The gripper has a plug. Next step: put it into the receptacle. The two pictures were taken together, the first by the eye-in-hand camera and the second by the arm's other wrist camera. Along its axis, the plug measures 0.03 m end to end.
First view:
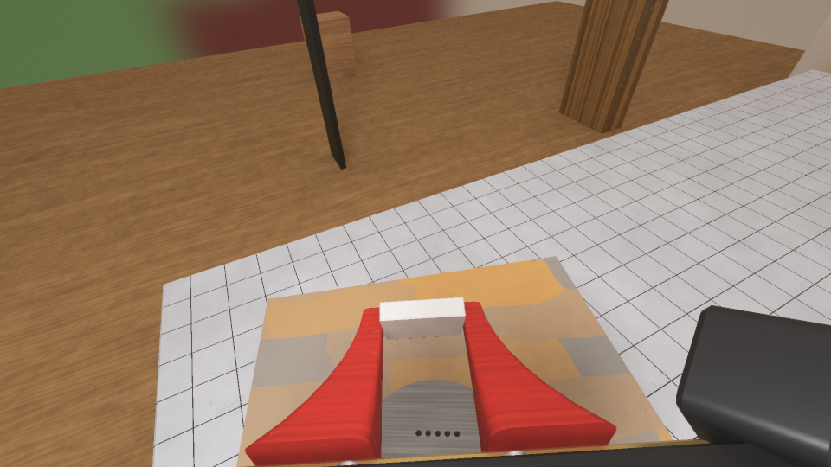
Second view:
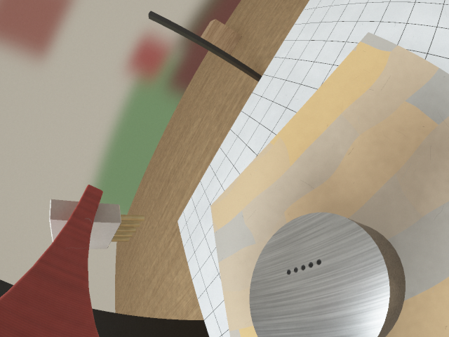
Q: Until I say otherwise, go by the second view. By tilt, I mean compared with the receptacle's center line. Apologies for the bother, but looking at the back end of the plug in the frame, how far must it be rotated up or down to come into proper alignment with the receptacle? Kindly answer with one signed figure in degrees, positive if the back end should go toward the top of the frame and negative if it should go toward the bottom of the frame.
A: +15°

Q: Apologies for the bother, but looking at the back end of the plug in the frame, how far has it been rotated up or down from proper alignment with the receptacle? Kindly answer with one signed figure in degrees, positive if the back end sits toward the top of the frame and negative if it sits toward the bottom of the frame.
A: -15°

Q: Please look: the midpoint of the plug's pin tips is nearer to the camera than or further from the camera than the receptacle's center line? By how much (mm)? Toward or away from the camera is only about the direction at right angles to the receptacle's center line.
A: Further, 7 mm

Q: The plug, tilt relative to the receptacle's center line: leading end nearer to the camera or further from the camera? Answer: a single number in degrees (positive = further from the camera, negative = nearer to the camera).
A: +6

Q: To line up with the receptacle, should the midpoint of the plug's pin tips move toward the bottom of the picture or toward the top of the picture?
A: Down

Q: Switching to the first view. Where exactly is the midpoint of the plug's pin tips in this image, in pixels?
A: [423, 335]

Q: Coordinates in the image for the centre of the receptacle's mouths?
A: [437, 433]

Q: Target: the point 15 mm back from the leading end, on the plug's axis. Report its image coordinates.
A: [422, 323]

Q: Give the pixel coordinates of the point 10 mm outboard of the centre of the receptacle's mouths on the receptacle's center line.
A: [437, 426]

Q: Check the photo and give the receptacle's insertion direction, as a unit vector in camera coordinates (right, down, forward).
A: [0.04, 0.74, 0.67]

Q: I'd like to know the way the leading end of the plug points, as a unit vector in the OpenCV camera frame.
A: [0.04, 0.53, 0.85]

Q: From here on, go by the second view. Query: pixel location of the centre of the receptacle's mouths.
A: [302, 267]

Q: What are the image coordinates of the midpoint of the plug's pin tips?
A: [135, 229]

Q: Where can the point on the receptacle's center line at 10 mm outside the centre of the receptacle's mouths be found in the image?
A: [291, 266]

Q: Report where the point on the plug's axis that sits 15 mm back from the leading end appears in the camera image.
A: [94, 229]

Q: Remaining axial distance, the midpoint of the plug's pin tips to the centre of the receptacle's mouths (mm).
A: 85 mm

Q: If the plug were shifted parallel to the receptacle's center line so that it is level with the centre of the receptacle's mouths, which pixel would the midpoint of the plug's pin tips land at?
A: [293, 259]

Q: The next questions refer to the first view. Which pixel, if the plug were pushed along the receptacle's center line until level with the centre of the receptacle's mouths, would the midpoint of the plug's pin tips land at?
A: [427, 420]
